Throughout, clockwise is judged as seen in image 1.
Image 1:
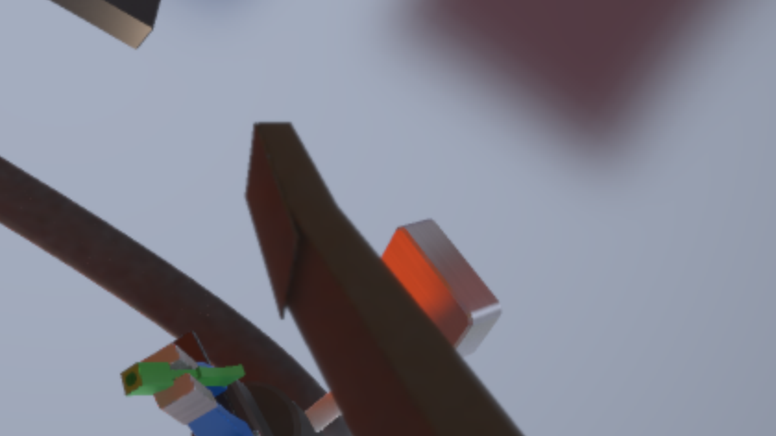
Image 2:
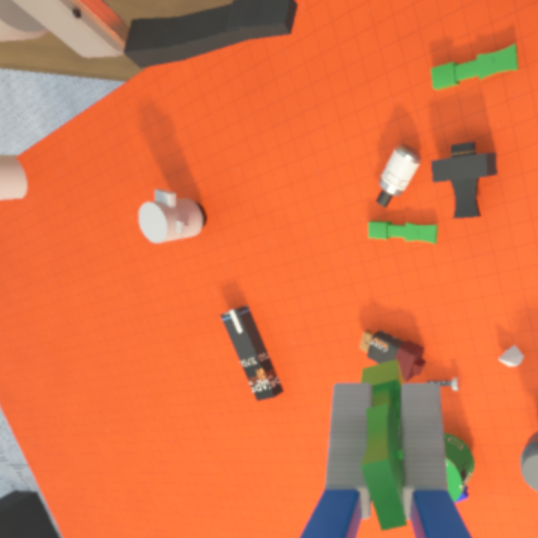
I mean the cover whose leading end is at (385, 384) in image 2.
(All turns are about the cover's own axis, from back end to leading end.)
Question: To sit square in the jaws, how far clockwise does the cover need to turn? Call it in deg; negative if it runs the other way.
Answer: -15
